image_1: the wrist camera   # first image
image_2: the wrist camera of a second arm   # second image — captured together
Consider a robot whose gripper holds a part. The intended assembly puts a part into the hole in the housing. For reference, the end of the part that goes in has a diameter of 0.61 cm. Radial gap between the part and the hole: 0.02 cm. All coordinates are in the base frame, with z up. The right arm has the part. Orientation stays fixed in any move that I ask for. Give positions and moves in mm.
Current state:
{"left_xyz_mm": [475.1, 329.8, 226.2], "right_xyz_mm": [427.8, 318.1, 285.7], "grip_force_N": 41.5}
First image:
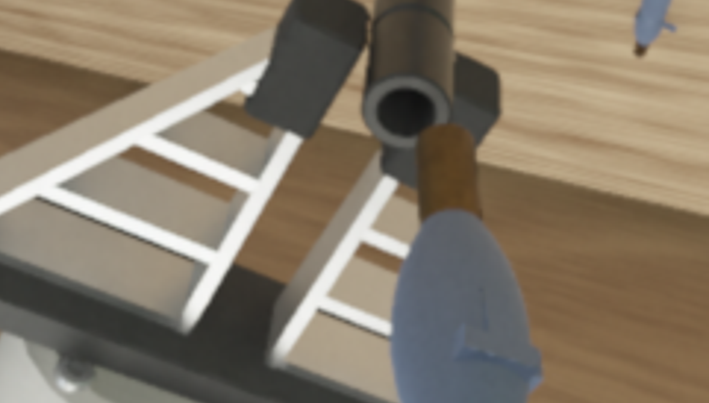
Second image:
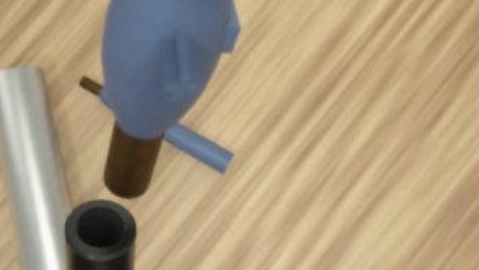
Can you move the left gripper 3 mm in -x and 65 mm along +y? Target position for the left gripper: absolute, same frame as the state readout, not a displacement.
[472.1, 394.8, 226.2]

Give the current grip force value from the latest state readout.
41.5 N
